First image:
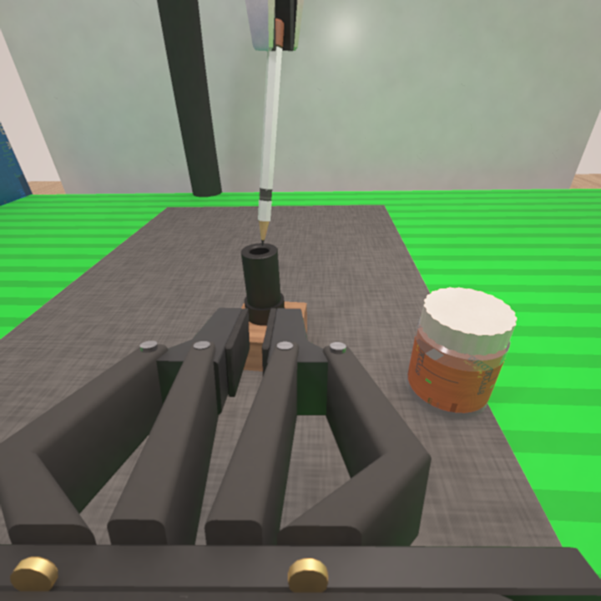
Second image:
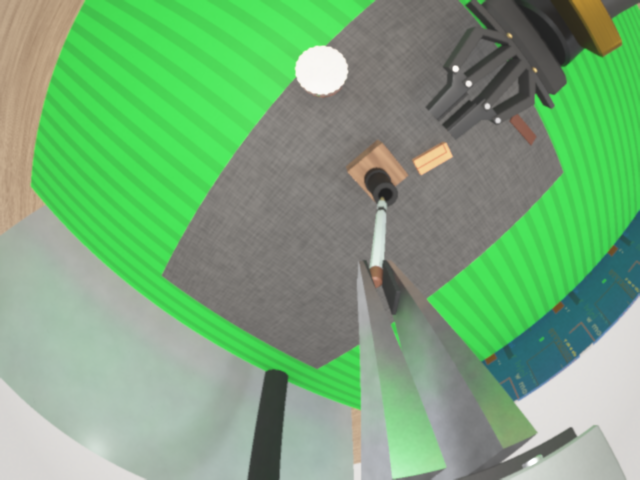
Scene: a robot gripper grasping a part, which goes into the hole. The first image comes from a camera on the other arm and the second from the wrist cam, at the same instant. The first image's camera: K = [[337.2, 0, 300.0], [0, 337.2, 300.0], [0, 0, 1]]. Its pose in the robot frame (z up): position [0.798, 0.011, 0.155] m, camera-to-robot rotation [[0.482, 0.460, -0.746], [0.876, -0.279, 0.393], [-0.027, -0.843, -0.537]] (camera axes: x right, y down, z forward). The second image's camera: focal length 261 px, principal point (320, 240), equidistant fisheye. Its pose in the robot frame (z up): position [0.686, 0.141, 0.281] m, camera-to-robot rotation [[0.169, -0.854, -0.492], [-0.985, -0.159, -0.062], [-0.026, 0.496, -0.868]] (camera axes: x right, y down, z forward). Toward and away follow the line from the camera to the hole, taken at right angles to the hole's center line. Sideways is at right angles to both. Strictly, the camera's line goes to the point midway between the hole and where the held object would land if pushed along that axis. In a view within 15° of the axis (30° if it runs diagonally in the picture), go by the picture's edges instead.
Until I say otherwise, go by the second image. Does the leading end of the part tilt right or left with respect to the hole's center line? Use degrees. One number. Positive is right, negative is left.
12.0

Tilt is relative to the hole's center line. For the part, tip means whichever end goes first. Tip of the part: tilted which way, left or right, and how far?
12.0° to the right

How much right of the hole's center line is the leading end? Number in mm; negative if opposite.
-3.4

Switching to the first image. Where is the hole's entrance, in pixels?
(259, 250)

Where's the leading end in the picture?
(262, 245)

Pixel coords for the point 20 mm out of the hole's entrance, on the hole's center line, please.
(256, 217)

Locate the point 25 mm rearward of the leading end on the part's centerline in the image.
(265, 203)

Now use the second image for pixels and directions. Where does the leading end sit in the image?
(382, 196)

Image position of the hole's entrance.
(385, 195)

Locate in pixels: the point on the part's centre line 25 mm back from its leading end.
(381, 209)

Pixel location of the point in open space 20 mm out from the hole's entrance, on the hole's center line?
(390, 203)

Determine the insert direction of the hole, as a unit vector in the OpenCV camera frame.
[0.03, -0.50, 0.87]

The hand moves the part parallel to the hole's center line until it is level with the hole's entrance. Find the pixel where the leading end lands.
(382, 196)

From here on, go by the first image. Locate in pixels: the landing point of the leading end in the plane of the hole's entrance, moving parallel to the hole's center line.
(262, 248)
